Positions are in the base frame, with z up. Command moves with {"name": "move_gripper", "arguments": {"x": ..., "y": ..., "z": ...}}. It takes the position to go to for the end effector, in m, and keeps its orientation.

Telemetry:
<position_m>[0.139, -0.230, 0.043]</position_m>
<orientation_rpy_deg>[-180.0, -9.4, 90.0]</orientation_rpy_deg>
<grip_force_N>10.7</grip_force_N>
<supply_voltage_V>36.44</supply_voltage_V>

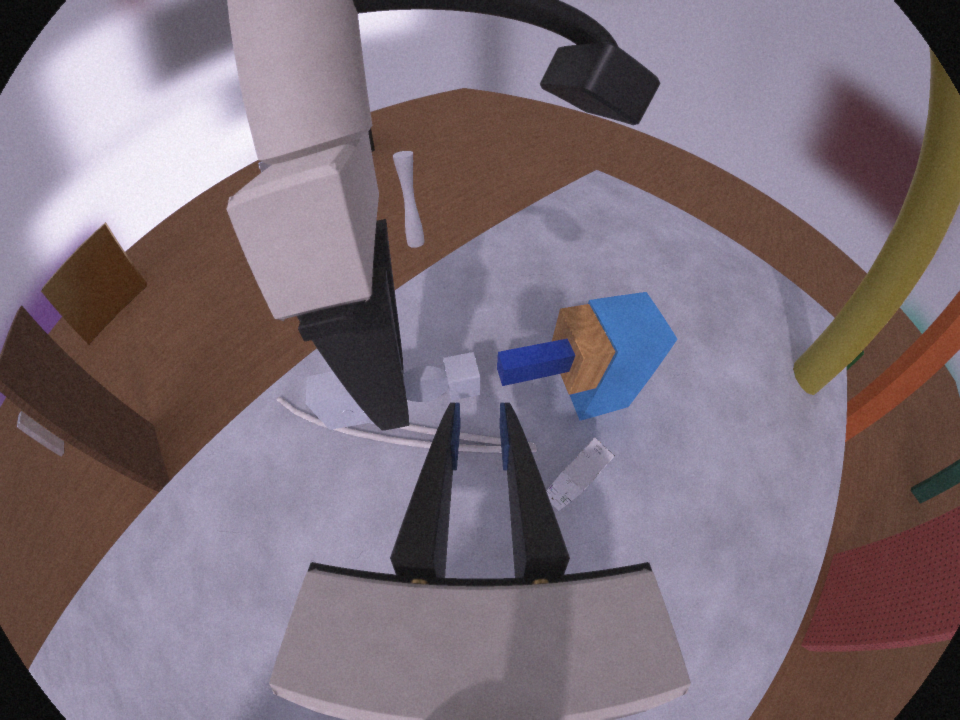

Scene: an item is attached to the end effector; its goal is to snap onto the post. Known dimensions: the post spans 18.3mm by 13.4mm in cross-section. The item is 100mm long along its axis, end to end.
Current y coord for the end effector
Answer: -0.230 m
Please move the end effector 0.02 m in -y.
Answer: {"name": "move_gripper", "arguments": {"x": 0.139, "y": -0.250, "z": 0.043}}
